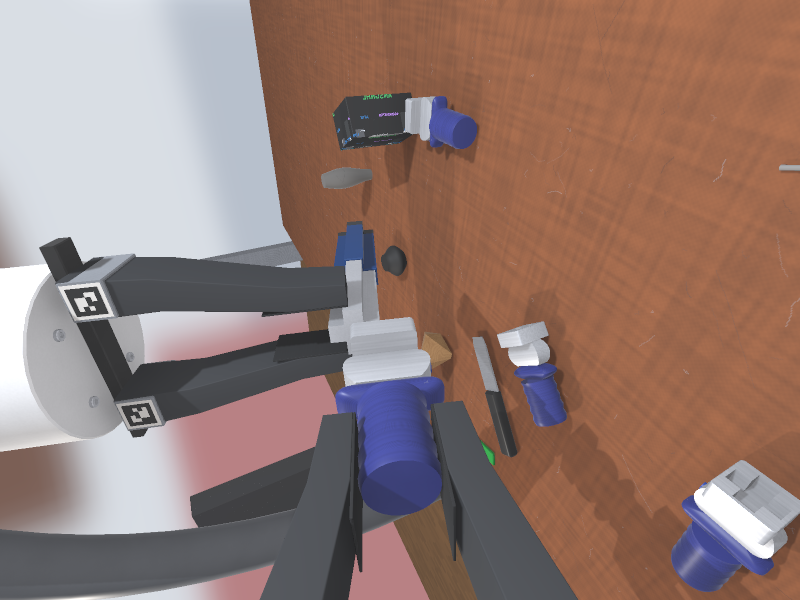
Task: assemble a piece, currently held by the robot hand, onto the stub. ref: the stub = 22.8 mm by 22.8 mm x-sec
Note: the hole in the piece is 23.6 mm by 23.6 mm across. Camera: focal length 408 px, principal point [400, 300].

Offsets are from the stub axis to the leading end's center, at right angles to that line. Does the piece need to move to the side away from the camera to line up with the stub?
No
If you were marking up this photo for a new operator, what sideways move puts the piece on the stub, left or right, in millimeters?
Left, 12.8 mm
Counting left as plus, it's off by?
-12.8 mm
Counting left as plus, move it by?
12.8 mm
